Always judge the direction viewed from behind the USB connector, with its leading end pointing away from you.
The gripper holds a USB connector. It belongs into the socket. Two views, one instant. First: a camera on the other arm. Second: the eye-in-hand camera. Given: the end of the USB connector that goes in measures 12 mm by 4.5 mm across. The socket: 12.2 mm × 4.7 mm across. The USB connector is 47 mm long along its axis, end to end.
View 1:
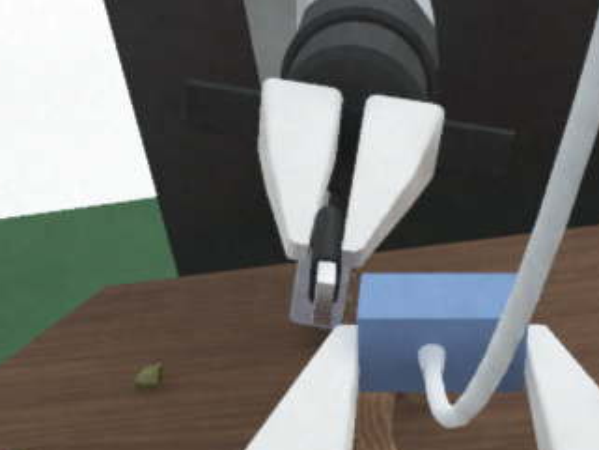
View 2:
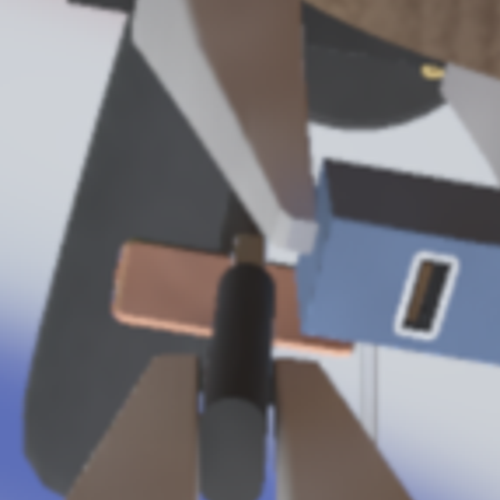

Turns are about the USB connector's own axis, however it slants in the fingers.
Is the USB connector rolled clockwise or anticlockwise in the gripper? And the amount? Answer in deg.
clockwise, 0.1°
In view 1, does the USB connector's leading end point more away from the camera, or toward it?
toward
